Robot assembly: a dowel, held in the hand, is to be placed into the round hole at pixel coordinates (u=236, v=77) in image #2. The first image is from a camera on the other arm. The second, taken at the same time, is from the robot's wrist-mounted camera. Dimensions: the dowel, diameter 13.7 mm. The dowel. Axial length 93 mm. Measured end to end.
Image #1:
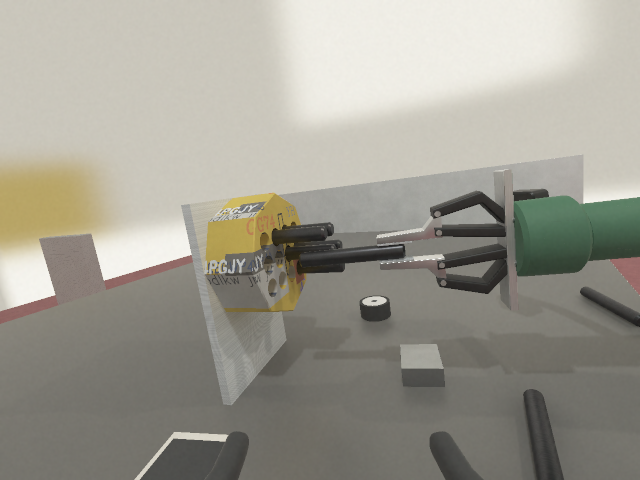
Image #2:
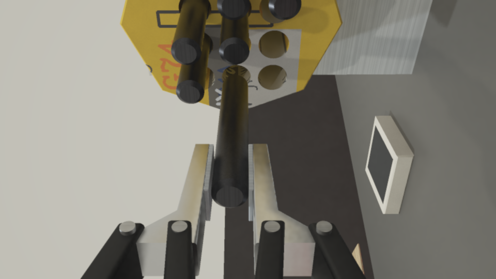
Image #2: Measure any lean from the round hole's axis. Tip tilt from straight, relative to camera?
7.0° away from the camera.

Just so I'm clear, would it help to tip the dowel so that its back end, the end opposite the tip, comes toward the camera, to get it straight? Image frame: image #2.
No

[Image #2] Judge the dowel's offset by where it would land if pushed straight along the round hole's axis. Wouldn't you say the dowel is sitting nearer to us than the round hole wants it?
Yes
